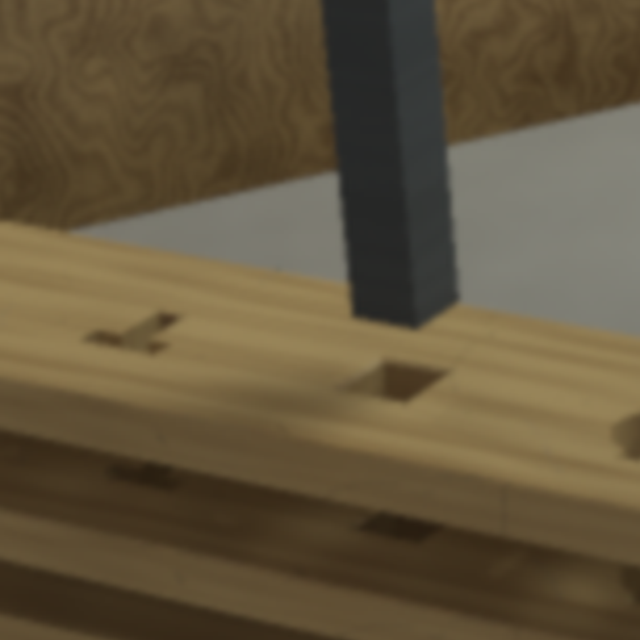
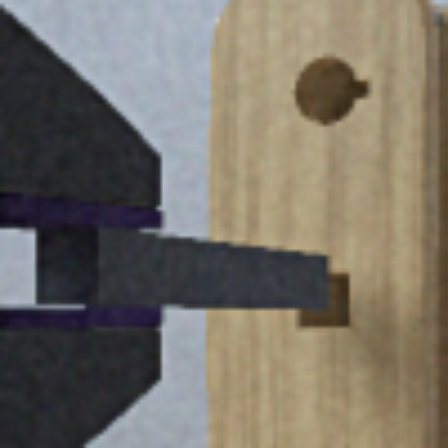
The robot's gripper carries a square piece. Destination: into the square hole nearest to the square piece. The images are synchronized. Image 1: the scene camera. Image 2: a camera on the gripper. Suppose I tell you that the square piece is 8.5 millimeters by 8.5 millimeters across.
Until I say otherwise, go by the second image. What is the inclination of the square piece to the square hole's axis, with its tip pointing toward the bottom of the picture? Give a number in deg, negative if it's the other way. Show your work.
Tip at (303, 282)
50 mm back along its center line: (146, 271)
If it were straight, that would be at (143, 276)
The difference has a component of 5.1 px toward the top of the picture
At about 8.21 px/mm, that's 5.1 / 8.21 = 0.6 mm
Its back end leans asin(0.6 / 50) = 1° that way, so its tip points toward the bottom of the picture
=> +1

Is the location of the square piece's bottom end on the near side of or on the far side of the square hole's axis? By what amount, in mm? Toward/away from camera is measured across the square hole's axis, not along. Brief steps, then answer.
The second image: tip at (303, 282), square hole at (323, 301)
The first image: tip at (405, 309), square hole at (393, 379)
Let g be the gap along the axis, d the offset away from the second image's camera, and s the offset downward in the second image
s ≈ -2.8 mm
In the second image it looks 3.1 mm out along the axis: 0.38 g + 0.92 d + 0.02 s = 3.1
In the first image it looks 7.4 mm out along the axis: 0.92 g + 0.32 d + 0.24 s = 7.4
Solving: g = 8.9 mm, d = -0.2 mm
=> near side, 0.2 mm

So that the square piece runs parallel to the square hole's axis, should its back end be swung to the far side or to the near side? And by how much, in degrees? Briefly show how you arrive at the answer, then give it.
Tip at (303, 282)
50 mm back along its center line: (146, 271)
If it were straight, that would be at (143, 276)
The difference has a component of 3.1 px to the near side
At about 7.02 px/mm, that's 3.1 / 7.02 = 0.4 mm
Its back end leans asin(0.4 / 50) = 0° that way
=> 0°

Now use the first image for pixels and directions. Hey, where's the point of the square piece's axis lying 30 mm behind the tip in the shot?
(382, 47)

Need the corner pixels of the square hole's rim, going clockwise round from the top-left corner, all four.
(337, 387), (382, 357), (448, 370), (404, 401)

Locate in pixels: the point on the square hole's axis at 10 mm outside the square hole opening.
(385, 295)

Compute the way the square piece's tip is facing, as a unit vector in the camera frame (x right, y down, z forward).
[0.02, 0.88, 0.47]

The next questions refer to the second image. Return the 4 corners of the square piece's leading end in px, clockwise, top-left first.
(279, 255), (329, 255), (328, 310), (278, 310)

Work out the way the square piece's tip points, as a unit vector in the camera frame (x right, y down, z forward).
[0.22, 0.01, 0.97]

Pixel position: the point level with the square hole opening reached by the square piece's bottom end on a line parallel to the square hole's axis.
(325, 283)

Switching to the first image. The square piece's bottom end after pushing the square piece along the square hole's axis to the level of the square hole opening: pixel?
(413, 384)
